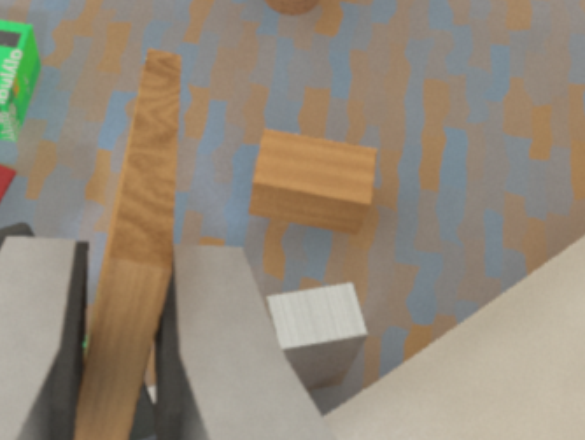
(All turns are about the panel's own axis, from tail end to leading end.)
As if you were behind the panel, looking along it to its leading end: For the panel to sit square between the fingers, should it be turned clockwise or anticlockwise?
Anticlockwise
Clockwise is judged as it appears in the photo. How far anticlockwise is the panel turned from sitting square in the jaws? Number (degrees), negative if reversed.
-9.2
